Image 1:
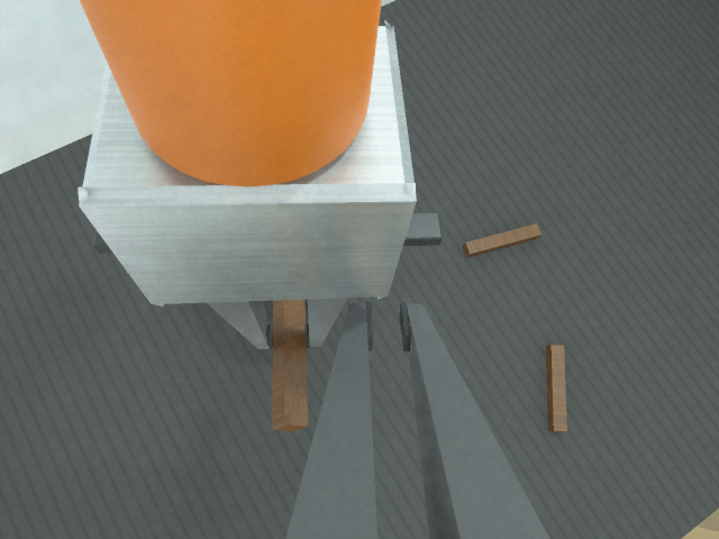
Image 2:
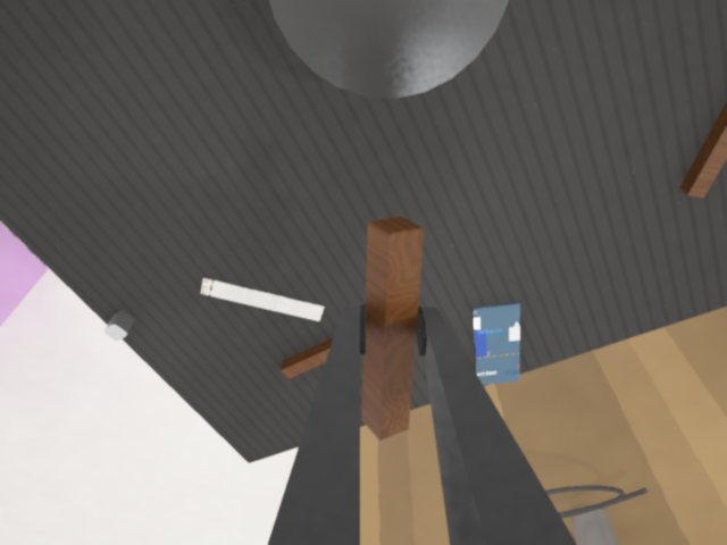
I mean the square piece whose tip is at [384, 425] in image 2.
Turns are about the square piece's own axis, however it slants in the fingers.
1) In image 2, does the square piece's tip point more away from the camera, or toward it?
away
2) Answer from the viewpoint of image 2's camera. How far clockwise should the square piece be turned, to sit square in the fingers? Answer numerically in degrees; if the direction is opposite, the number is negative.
+30.1
